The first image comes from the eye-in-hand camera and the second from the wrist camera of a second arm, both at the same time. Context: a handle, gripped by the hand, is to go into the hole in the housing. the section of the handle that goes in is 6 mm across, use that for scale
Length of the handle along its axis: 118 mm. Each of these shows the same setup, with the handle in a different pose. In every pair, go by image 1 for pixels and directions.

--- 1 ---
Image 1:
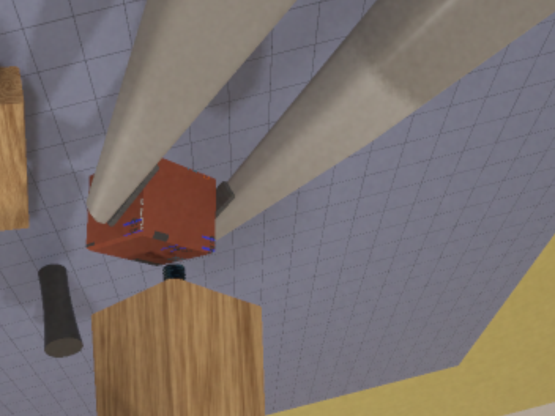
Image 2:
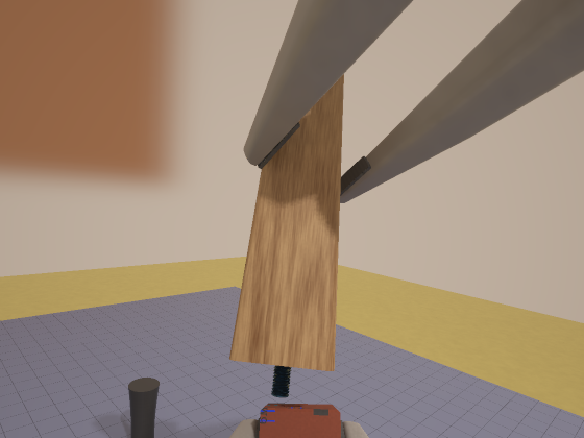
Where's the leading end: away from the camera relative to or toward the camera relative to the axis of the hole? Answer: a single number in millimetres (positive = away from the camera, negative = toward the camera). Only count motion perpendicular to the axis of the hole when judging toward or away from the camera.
+1
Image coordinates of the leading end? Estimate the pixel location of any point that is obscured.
[173, 268]
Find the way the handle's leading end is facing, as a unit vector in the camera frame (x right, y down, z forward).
[-0.03, -0.93, 0.37]

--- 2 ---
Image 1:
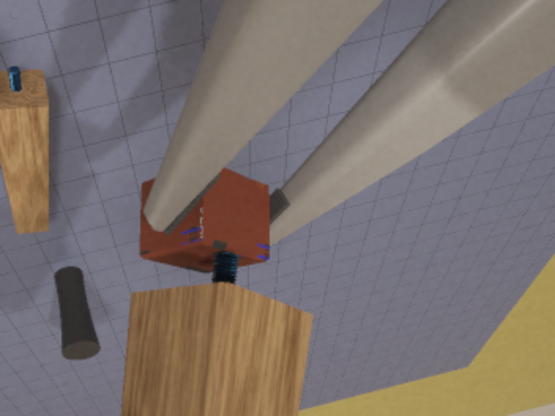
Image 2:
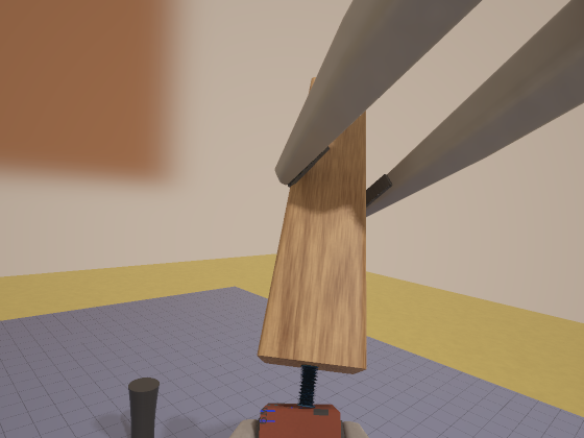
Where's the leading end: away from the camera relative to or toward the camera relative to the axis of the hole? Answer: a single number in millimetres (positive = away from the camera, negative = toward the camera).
-10
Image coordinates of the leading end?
[226, 255]
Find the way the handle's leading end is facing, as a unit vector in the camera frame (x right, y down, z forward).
[0.13, -0.97, 0.21]

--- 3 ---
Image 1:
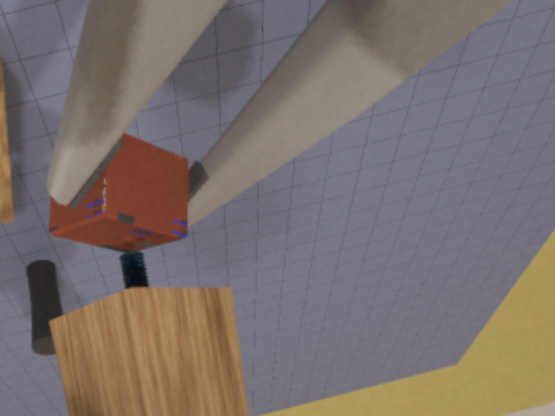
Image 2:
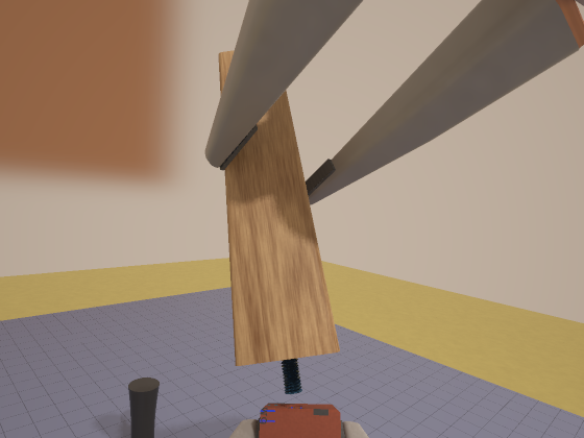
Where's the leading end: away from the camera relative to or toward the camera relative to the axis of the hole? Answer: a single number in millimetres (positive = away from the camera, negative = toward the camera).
-3
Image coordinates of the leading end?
[131, 254]
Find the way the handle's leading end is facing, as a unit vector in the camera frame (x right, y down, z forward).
[-0.18, -0.97, 0.17]

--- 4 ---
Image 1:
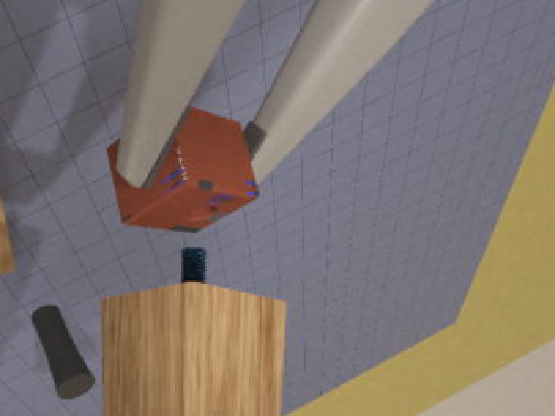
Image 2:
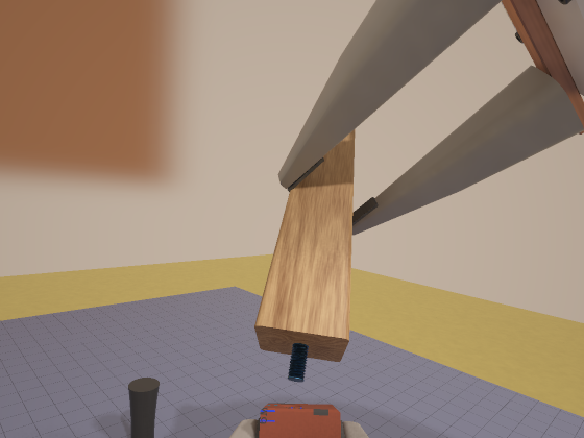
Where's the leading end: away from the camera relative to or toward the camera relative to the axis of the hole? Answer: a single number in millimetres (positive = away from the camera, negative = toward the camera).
+1
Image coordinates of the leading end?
[193, 250]
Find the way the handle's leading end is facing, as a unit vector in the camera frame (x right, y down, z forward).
[0.02, -0.98, 0.18]
